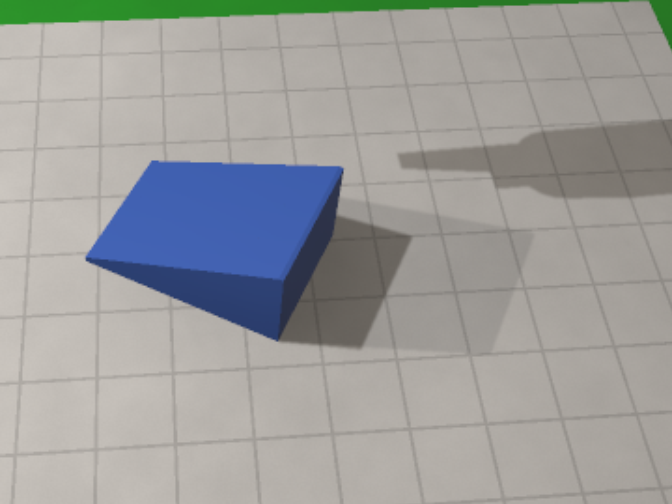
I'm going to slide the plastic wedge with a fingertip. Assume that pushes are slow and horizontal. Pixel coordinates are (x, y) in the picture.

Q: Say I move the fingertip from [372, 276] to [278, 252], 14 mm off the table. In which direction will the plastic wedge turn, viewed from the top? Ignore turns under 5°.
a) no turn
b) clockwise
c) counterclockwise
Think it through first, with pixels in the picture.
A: In the picture, it goes mostly left.
The center of mass is at [238, 238].
The push's line passes through the center of mass.
Pushing left, through the center of mass, slides it with almost no turn.
Answer: a
